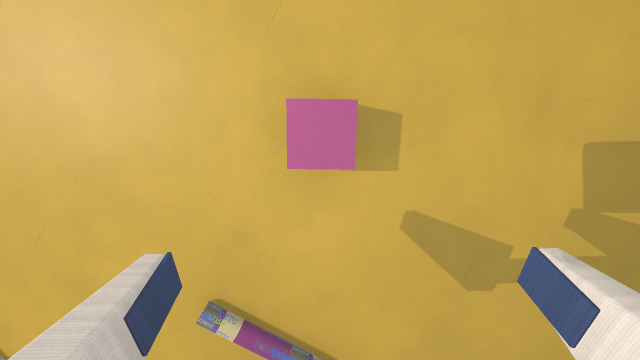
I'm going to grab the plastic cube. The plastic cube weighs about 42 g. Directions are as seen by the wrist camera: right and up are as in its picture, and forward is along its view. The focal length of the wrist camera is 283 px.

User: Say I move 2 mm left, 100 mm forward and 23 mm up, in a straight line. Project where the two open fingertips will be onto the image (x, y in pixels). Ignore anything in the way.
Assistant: [254, 183] and [408, 181]

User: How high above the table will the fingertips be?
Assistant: 8 mm

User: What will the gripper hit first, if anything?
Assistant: Nothing

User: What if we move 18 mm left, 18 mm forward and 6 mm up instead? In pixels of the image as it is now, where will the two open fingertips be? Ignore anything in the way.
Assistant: [152, 236] and [436, 232]

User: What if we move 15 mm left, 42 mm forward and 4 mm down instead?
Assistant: [191, 247] and [418, 244]

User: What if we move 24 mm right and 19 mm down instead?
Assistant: [263, 335] and [607, 329]

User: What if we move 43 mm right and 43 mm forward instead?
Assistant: [327, 237] and [551, 234]
